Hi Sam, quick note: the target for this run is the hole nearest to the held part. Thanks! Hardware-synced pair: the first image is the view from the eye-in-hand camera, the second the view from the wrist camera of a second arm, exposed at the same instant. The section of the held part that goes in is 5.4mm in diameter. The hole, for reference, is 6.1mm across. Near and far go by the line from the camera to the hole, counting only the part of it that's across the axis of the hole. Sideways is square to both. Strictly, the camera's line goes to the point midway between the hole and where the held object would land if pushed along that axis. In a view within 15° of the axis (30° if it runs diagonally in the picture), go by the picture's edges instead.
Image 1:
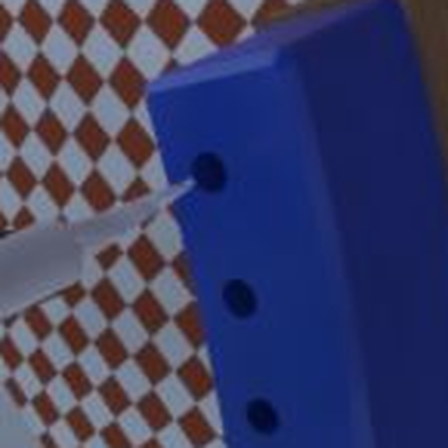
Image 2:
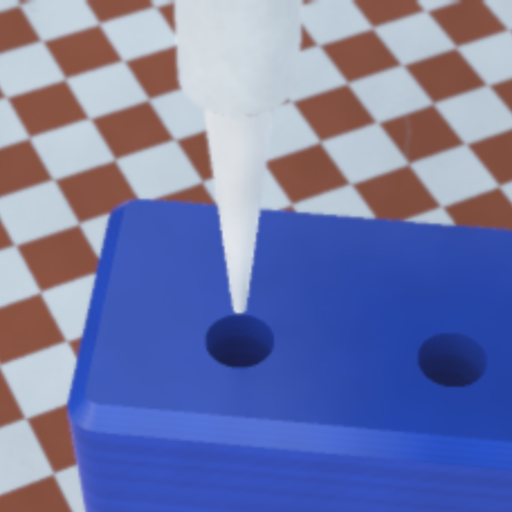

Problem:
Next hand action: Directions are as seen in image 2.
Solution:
It's lined up and straight, so slide it straight in.
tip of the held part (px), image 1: [189, 183]
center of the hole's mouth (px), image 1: [209, 172]
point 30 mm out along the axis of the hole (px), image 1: [53, 253]
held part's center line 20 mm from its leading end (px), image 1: [87, 237]
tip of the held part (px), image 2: [239, 308]
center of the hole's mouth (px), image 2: [239, 340]
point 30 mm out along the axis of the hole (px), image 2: [238, 65]
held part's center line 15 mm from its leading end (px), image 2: [239, 178]
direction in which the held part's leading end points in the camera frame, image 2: [-0.01, 0.53, 0.85]
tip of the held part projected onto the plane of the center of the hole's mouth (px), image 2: [239, 340]
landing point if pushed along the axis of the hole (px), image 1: [209, 172]
